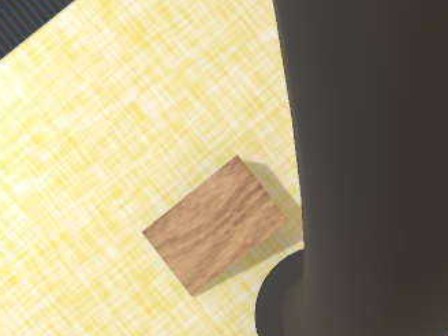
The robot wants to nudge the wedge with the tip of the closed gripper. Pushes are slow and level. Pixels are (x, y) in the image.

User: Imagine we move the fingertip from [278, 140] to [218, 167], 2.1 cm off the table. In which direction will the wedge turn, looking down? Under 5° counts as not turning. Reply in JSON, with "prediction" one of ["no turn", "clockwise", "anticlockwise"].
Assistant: {"prediction": "anticlockwise"}
